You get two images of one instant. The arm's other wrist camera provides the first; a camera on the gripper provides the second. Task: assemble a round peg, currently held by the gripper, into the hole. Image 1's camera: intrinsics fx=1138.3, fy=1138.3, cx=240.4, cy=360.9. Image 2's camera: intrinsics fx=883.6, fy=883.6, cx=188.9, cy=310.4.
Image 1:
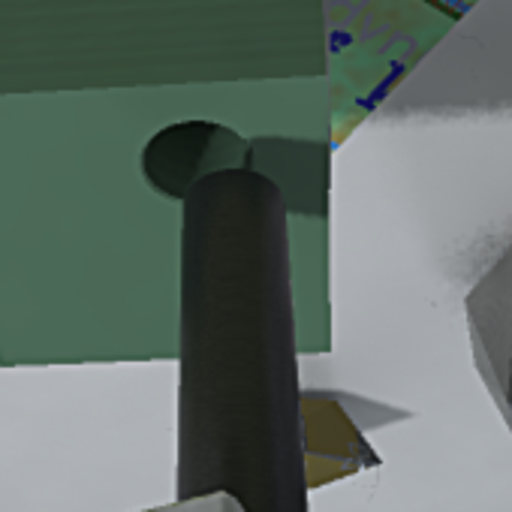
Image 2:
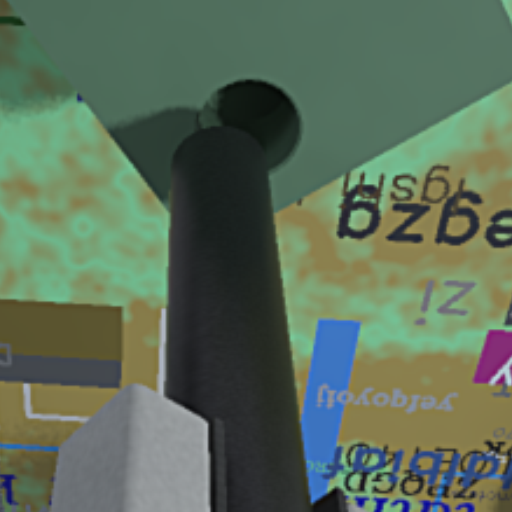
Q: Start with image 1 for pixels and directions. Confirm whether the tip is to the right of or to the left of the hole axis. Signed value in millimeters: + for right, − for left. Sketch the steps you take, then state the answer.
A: Tip at (233, 209), hole at (198, 165)
Gap along the axis ≈ 9.1 mm
Pushed straight in, it lands at (234, 165)
Its miss has a component of 35.7 px right
Scale that way ≈ 6.71 px/mm
Offset = 35.7 / 6.71 = 5.3 mm
Final answer: 5.3

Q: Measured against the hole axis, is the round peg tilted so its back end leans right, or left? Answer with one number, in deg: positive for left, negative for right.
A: -1

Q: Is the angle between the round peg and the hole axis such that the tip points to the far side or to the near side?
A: Far side

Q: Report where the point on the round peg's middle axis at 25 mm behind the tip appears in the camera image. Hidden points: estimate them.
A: (237, 335)

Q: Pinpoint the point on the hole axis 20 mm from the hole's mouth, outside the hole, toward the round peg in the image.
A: (195, 266)

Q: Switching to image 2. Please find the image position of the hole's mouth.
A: (248, 130)

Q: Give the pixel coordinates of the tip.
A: (219, 169)

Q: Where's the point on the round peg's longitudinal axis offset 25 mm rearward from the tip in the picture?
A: (223, 267)

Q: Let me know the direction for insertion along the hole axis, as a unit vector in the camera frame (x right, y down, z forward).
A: [0.03, -0.57, 0.82]

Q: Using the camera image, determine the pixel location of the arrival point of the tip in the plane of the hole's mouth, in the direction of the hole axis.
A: (219, 144)
